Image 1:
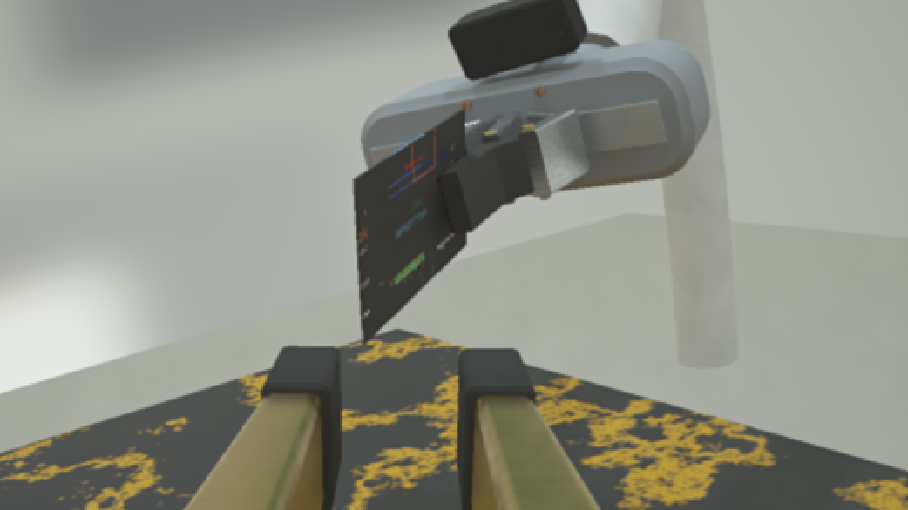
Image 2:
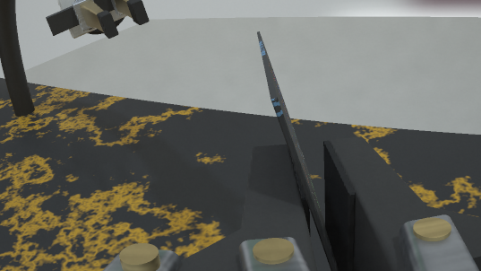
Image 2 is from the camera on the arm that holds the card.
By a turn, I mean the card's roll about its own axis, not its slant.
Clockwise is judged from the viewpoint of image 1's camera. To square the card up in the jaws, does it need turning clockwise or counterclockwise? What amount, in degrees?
Counterclockwise, 15°
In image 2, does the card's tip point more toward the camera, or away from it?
Away
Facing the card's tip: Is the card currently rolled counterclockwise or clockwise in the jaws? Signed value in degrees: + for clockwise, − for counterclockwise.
15
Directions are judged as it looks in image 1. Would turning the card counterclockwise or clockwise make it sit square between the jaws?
Counterclockwise
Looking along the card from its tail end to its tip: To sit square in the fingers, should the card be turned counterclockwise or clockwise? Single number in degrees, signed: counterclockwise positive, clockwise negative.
-15
